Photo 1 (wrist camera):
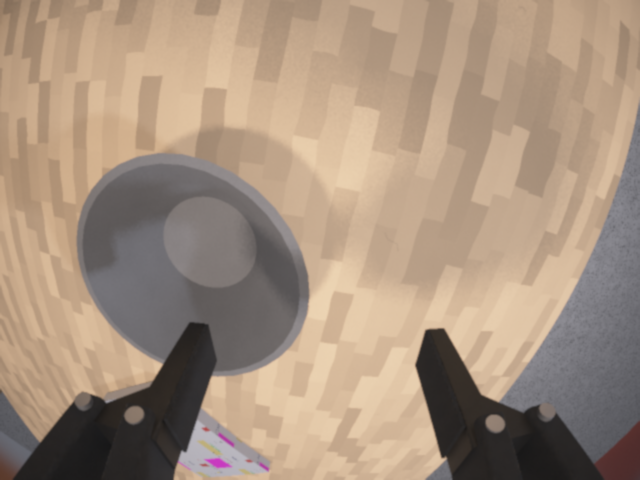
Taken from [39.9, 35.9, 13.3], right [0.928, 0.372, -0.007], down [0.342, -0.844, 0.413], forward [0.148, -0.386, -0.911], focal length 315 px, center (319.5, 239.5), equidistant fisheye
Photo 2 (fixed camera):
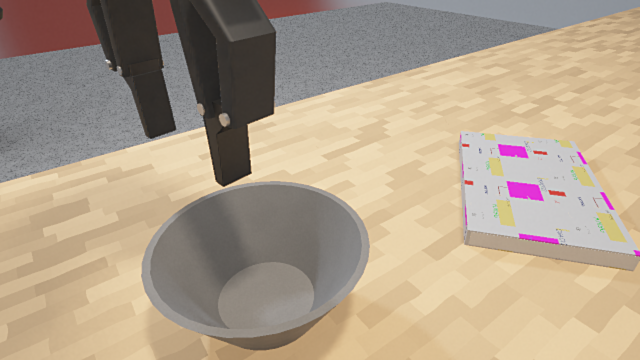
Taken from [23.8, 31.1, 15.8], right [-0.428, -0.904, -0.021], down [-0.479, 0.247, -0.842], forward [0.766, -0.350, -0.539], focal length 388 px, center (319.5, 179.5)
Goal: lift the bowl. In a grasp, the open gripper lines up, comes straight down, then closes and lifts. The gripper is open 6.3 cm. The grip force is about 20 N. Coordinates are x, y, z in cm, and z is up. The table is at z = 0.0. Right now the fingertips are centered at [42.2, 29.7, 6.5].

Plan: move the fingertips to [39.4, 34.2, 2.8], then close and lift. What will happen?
A finger hits the bowl on the way in.

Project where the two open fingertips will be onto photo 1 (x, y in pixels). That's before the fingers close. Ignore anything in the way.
[200, 149] and [383, 150]
